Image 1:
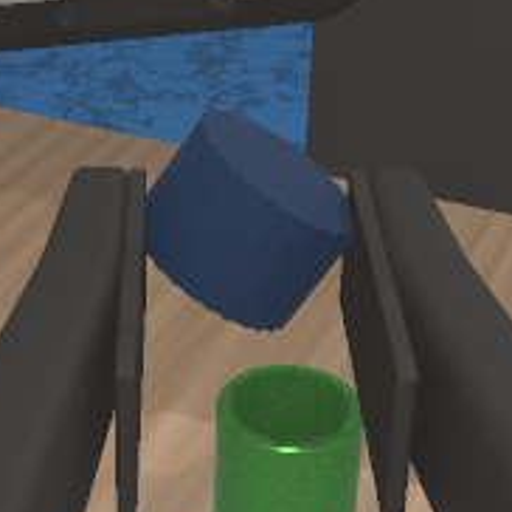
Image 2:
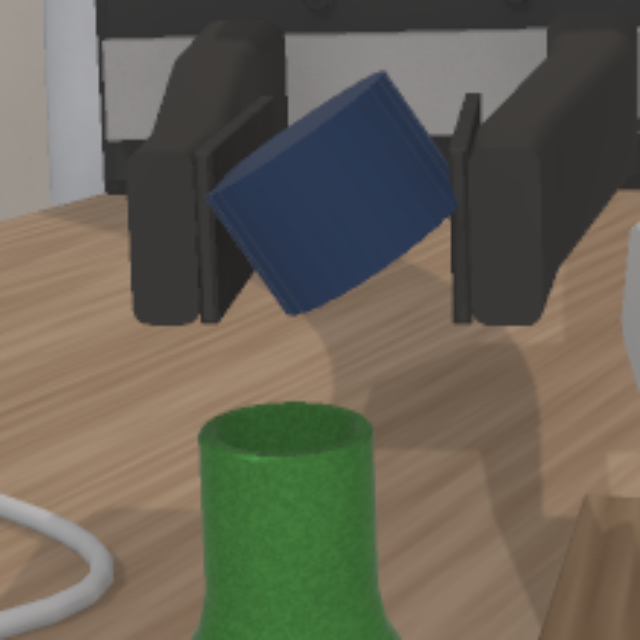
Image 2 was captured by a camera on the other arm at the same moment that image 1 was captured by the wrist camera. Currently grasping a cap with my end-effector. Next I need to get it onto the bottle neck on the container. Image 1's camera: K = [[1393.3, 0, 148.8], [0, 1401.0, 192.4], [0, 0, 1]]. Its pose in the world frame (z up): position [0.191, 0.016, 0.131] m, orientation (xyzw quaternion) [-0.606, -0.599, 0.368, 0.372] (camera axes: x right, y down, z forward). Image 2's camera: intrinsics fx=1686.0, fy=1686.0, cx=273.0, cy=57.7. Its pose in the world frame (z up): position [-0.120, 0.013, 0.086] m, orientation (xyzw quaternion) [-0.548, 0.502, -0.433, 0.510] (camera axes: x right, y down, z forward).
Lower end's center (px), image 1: [211, 266]
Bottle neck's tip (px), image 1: [290, 404]
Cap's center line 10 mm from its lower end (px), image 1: [259, 201]
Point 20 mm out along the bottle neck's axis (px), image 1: [298, 263]
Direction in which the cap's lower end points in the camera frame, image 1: [-0.54, 0.76, 0.36]
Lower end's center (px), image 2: [375, 250]
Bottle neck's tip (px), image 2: [285, 428]
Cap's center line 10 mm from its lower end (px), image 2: [320, 170]
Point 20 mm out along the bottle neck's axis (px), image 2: [278, 239]
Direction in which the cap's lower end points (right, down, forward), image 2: [0.57, 0.82, 0.04]
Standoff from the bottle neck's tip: 0.0190 m
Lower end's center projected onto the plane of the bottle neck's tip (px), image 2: [381, 432]
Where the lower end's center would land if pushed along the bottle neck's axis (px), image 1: [208, 399]

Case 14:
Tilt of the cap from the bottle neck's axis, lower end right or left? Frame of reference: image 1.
Left

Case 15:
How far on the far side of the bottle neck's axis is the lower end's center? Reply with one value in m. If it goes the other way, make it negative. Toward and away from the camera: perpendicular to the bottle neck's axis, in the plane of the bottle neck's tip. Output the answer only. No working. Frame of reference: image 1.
+0.0003

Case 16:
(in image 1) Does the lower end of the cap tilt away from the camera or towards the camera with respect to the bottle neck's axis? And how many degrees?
5 deg towards

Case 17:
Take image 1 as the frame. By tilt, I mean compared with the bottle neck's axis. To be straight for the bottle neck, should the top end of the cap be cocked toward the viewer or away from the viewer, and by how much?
Toward the viewer, 5°

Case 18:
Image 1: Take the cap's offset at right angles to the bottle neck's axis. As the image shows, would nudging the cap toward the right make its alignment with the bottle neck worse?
No

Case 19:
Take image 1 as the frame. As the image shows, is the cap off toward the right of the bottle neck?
No

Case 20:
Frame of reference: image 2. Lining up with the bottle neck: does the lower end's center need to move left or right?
Left
